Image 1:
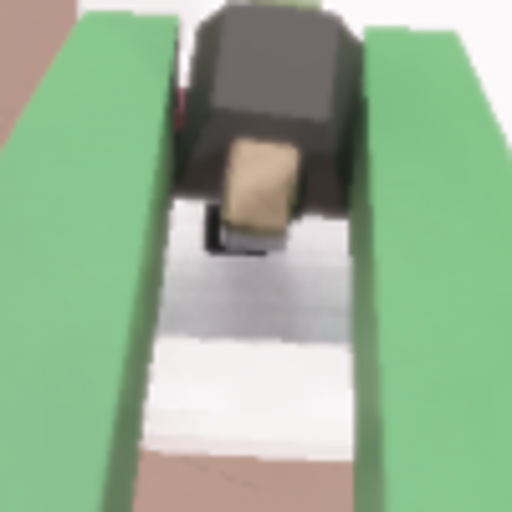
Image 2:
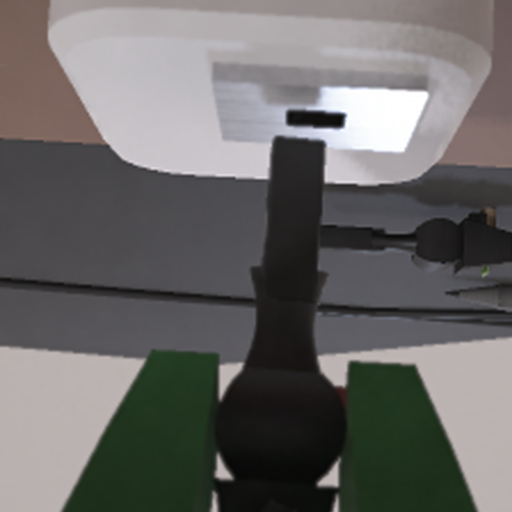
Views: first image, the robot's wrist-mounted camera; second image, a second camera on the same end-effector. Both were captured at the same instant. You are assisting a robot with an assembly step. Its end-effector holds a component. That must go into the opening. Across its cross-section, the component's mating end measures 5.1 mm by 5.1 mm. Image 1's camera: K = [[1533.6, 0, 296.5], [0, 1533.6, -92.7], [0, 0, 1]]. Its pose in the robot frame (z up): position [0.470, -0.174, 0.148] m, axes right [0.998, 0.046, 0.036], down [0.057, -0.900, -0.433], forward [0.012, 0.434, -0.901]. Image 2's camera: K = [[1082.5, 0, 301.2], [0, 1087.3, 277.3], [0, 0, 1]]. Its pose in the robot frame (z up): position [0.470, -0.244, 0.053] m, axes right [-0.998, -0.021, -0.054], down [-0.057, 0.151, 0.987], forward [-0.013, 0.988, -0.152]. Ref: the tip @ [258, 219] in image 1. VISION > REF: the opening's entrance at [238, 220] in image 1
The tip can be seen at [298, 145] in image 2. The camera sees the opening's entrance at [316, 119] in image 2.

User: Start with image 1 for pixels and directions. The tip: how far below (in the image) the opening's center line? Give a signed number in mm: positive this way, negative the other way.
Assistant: 0.6
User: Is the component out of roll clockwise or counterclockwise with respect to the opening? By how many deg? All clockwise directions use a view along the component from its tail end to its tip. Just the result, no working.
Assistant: Clockwise, 4 deg
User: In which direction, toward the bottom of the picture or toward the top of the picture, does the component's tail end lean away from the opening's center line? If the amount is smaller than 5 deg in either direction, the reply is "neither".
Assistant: neither
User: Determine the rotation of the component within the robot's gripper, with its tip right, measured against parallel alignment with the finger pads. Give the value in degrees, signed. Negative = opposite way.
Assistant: -1
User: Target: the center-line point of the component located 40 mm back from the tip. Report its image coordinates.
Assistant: [275, 75]
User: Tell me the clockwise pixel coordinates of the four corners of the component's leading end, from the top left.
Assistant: [231, 185], [292, 192], [285, 255], [222, 247]
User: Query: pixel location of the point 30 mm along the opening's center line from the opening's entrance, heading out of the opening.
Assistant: [239, 106]
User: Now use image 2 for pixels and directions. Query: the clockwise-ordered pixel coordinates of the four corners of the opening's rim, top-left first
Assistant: [288, 109], [345, 112], [342, 129], [287, 125]
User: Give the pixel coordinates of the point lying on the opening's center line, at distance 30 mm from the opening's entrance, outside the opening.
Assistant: [299, 430]
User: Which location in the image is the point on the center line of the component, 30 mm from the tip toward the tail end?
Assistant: [275, 460]
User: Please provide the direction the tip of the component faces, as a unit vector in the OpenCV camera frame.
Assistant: [0.07, -0.98, 0.19]
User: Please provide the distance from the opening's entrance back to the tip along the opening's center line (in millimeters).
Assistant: 2.9 mm
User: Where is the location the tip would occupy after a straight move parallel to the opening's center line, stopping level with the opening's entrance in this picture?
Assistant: [299, 116]
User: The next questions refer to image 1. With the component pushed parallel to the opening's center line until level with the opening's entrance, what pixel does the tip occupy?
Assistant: [257, 228]
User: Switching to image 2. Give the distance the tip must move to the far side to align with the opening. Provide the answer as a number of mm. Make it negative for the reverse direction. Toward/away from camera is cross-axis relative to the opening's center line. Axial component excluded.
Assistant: 0.6
